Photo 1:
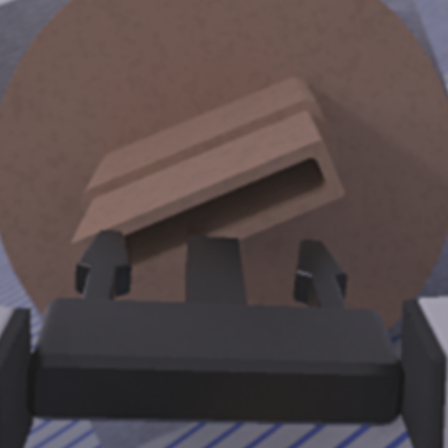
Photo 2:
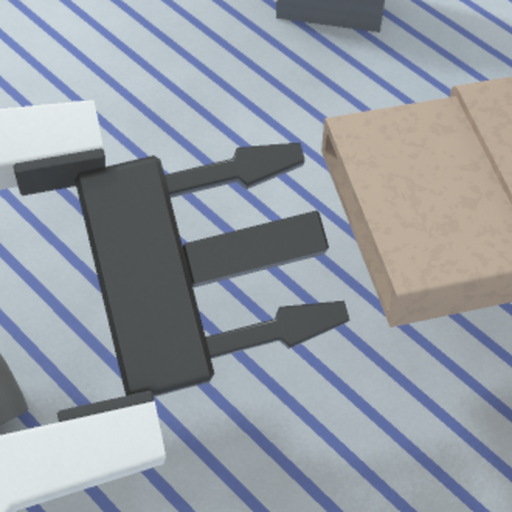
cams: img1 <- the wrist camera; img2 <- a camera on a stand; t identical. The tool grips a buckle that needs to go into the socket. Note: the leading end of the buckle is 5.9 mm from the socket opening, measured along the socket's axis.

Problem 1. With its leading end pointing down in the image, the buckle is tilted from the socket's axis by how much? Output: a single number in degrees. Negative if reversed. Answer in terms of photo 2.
-3
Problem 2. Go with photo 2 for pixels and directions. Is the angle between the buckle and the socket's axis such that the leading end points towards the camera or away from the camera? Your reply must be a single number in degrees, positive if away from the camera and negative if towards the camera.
-4
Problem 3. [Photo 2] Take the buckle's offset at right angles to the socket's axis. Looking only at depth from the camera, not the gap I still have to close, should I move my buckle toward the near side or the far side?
Toward the near side.
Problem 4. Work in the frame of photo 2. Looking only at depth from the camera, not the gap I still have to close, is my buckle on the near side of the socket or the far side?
It's on the far side.
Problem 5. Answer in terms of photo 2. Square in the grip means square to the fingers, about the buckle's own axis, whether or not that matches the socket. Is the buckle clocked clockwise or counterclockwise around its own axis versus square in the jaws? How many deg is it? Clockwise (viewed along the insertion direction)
5° clockwise
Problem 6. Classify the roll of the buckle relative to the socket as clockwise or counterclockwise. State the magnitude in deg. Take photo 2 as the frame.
28° clockwise
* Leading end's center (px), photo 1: (211, 250)
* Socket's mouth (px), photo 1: (208, 219)
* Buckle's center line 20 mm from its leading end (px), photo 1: (215, 310)
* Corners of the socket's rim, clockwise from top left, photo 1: (84, 251), (315, 155), (329, 188), (100, 284)
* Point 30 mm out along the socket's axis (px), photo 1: (203, 287)
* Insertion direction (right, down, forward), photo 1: [-0.10, -0.14, 0.98]
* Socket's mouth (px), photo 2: (356, 218)
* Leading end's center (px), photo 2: (323, 231)
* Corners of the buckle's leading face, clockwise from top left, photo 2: (300, 141), (350, 320), (346, 323), (297, 147)
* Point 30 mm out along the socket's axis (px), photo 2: (193, 248)
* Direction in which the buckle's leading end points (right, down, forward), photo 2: [0.96, -0.23, 0.15]
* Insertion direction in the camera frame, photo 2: [0.96, -0.17, 0.21]
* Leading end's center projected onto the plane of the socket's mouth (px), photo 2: (353, 226)
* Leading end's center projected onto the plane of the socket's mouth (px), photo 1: (212, 238)
